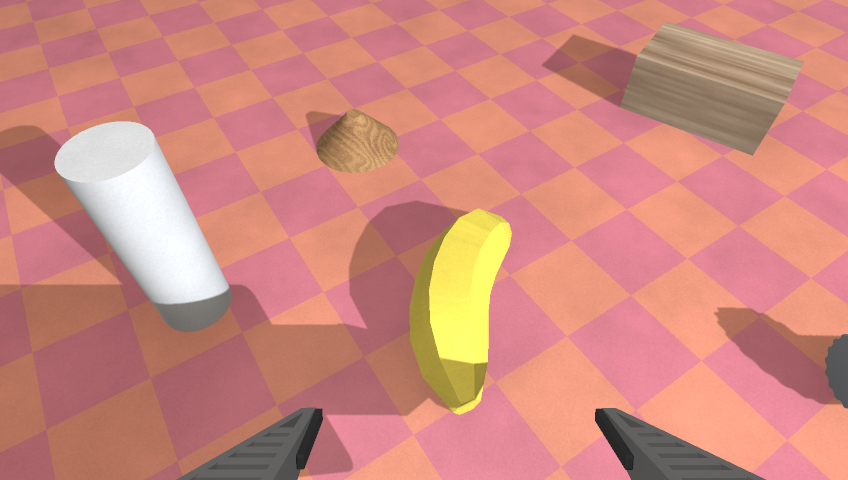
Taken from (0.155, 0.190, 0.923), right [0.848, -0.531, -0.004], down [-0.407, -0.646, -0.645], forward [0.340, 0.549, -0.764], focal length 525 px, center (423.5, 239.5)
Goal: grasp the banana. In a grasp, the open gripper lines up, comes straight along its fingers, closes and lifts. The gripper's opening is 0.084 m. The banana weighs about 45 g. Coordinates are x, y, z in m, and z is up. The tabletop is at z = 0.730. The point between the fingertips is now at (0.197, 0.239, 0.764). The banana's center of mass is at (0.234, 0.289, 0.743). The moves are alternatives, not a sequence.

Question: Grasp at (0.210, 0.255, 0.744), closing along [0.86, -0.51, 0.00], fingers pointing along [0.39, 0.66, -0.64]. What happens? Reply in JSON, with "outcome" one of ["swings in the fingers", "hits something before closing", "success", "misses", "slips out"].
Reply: {"outcome": "slips out"}

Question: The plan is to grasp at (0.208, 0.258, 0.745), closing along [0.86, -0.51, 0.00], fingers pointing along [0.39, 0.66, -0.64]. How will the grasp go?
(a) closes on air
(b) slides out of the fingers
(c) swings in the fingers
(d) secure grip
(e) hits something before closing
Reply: b

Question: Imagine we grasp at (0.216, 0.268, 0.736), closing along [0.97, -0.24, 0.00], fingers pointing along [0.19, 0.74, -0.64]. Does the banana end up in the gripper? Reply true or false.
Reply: true

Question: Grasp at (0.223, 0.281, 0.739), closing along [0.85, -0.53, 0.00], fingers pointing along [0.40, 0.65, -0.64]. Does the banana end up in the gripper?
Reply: Yes

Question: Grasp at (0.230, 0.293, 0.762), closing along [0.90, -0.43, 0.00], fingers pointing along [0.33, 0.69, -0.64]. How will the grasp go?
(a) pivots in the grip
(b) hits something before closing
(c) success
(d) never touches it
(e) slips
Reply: d

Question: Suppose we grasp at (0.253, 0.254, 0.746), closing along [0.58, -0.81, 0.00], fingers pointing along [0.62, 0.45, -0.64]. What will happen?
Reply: A finger hits the banana on the way in.

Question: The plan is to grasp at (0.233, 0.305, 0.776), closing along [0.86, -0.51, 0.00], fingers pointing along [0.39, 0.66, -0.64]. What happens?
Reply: The fingers miss it, and close on air.

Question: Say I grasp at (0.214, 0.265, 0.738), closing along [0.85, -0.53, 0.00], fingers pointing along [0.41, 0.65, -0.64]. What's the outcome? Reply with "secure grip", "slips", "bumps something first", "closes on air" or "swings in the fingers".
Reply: secure grip

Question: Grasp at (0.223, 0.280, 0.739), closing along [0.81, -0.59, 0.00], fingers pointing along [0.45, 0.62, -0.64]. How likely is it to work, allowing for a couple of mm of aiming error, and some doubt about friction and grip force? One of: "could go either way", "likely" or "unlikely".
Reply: likely
